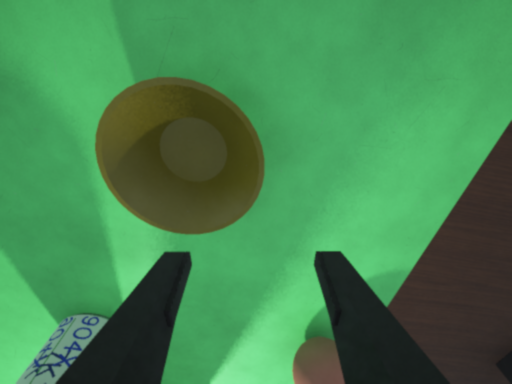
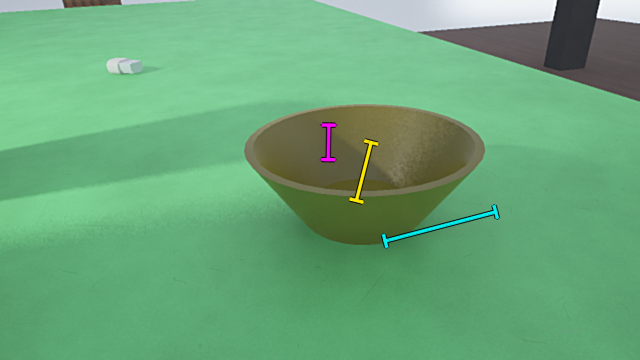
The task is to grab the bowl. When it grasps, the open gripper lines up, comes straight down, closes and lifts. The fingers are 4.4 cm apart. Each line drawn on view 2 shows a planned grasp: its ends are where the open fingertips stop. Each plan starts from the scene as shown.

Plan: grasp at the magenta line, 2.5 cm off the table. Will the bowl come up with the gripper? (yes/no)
no

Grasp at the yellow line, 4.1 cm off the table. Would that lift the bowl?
No
